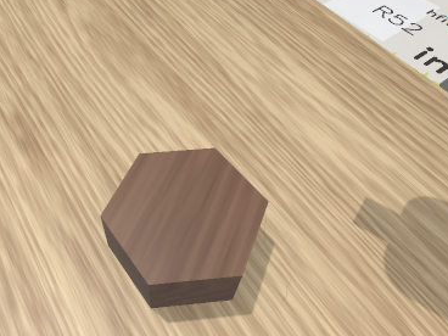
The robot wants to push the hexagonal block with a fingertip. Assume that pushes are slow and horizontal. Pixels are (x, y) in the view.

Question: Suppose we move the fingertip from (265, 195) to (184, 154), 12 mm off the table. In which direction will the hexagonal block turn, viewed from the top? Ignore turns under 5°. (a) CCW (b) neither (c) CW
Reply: a

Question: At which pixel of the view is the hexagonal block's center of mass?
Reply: (184, 224)
